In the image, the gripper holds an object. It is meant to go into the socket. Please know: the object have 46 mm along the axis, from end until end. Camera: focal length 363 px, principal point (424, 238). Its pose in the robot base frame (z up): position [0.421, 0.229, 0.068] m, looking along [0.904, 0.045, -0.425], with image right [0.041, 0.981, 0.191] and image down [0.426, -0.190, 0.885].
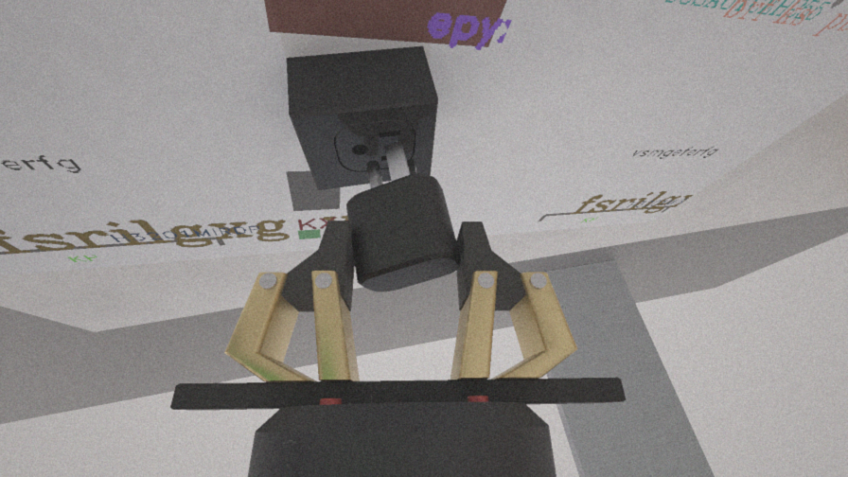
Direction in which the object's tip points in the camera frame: [-0.21, -0.91, 0.37]
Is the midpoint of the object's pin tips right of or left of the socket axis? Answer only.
Right
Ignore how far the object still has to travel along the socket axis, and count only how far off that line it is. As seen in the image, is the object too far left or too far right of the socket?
Too far right
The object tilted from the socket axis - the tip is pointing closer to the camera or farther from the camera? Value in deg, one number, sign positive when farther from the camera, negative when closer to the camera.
-3
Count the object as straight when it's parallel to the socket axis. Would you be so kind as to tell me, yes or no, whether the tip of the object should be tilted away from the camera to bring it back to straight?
Yes
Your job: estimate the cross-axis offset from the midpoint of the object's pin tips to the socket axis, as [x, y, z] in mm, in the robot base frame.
[-3.5, -3.0, 0.0]
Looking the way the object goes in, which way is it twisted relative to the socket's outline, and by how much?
Counterclockwise, 21°
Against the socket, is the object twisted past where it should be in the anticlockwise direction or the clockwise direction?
anticlockwise
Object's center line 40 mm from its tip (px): (407, 258)
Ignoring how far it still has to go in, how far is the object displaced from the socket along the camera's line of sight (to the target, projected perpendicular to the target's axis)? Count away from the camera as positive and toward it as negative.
+3.5 mm
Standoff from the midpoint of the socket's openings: 2.4 mm
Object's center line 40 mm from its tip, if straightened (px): (405, 256)
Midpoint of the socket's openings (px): (376, 147)
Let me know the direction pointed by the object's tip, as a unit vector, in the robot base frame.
[-0.06, -0.02, -1.00]
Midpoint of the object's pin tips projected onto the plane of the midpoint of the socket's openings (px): (385, 152)
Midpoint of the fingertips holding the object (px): (405, 234)
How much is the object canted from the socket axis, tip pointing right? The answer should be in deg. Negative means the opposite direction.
-1
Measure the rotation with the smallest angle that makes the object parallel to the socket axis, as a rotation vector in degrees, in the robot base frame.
[1, -3, 0]
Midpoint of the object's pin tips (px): (386, 157)
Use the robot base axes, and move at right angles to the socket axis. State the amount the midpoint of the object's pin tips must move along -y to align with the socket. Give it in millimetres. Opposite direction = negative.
3.0
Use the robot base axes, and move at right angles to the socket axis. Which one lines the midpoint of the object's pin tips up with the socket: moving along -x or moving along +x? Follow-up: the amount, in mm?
-x, 3.5 mm
